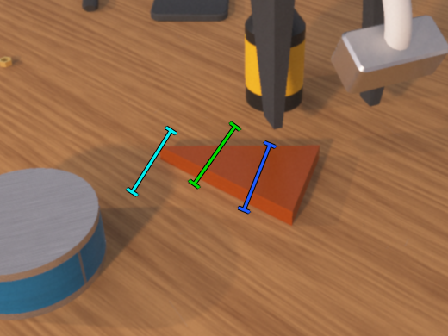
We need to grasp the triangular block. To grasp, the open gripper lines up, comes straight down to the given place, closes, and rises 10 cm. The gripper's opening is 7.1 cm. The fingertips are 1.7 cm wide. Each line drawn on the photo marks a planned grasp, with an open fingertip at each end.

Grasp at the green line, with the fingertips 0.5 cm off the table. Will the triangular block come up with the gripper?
Yes
